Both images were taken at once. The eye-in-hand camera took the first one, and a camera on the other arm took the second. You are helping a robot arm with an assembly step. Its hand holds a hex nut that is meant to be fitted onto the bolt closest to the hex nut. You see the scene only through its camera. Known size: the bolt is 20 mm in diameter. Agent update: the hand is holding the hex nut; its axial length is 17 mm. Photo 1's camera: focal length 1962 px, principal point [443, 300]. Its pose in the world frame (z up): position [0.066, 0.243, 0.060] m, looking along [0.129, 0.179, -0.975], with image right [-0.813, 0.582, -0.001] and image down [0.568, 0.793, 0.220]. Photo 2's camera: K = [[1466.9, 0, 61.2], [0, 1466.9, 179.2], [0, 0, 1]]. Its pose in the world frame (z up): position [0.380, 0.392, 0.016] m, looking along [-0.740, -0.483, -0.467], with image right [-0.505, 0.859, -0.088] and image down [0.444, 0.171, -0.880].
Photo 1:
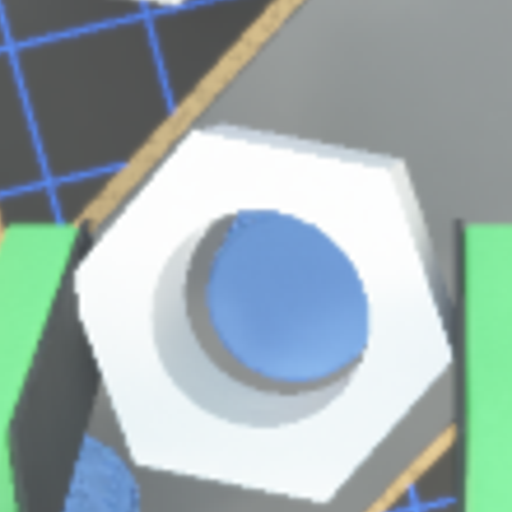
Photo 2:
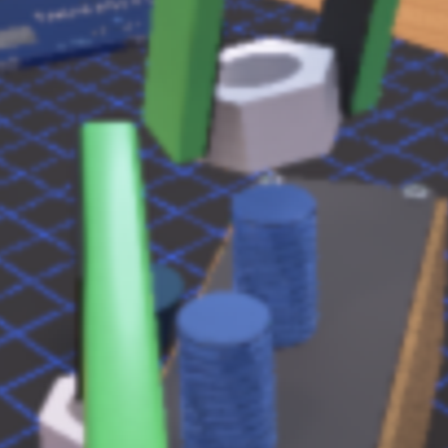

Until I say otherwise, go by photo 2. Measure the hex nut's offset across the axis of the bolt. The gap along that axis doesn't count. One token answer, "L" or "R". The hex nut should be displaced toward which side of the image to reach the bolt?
R
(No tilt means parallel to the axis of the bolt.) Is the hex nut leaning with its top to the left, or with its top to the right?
Top to the left
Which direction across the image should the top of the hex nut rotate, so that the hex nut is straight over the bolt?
Right
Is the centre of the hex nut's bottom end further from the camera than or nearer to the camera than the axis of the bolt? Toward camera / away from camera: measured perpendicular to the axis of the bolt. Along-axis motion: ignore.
Further
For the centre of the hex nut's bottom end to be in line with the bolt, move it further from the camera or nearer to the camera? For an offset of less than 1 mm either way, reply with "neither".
Nearer
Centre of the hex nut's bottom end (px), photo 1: [285, 295]
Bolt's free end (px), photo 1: [293, 298]
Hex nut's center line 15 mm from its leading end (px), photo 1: [263, 316]
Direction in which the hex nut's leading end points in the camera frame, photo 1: [0.06, -0.14, 0.99]
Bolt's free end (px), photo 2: [273, 201]
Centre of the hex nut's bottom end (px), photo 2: [264, 138]
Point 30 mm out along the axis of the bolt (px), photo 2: [270, 83]
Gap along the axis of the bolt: 14.7 mm
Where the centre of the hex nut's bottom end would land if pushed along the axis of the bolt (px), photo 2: [266, 195]
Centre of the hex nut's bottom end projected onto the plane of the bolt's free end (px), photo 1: [295, 265]
